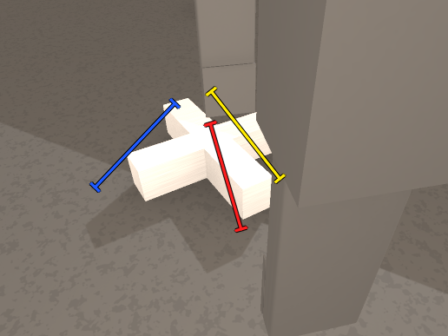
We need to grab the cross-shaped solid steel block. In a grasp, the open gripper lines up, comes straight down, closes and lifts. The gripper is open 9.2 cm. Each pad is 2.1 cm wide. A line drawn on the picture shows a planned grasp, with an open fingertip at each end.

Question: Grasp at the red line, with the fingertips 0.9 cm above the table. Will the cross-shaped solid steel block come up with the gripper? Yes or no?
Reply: No
